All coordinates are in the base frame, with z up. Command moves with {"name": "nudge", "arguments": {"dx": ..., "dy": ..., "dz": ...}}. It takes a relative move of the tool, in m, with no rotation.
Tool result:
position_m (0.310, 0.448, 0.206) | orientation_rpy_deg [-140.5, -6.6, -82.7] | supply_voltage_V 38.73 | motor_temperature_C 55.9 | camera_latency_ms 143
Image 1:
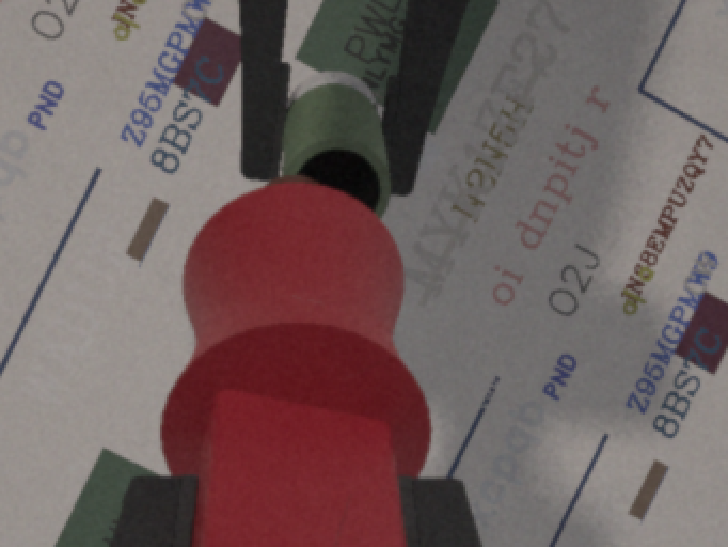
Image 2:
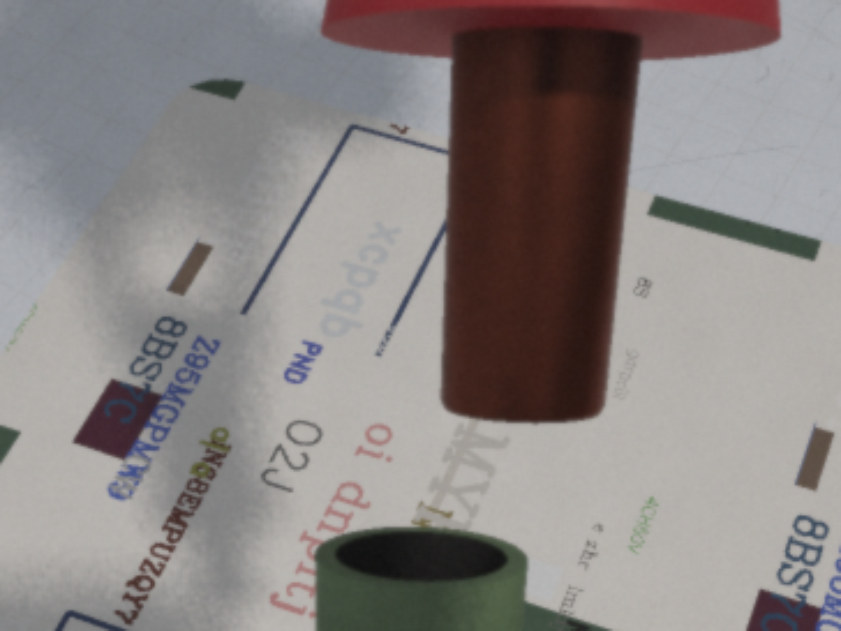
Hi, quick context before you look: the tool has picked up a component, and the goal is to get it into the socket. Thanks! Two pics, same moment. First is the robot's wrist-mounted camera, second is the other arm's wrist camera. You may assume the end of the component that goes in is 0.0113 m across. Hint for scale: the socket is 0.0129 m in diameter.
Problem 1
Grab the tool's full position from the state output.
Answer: (0.310, 0.448, 0.206)

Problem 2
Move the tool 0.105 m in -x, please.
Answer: {"name": "nudge", "arguments": {"dx": -0.105, "dy": 0.000, "dz": 0.000}}
